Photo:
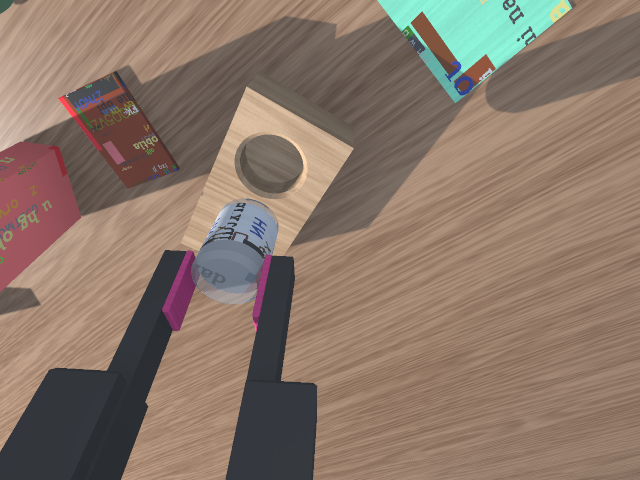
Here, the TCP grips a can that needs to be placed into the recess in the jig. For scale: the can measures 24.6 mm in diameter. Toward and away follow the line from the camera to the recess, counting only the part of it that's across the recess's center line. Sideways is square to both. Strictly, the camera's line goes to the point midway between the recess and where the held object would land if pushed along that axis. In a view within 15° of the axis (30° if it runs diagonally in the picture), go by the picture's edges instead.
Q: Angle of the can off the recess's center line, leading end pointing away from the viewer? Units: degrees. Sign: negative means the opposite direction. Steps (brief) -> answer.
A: Leading end at [249, 221]
30 mm back along its center line: [231, 269]
If it were straight, that would be at [231, 269]
The difference has a component of 0.0 px away from the viewer
At about 2.1 px/mm, that's 0.0 / 2.1 = 0.0 mm
Its rear end leans asin(0.0 / 30) = 0° that way
=> 0
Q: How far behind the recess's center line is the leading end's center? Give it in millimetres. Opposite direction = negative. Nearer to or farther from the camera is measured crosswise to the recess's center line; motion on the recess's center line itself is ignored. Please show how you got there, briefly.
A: Leading end at [249, 221], recess at [271, 167]
Gap along the axis ≈ 26.1 mm
Pushed straight in, it lands at [261, 191]
Its miss has a component of 25.6 px away from the viewer
Scale that way ≈ 1.9 px/mm
Offset = 25.6 / 1.9 = 13.5 mm
=> 13.5
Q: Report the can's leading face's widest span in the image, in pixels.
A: 51
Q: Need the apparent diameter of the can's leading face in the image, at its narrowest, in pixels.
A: 40
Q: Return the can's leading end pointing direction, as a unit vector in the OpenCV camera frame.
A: [0.05, -0.59, 0.81]
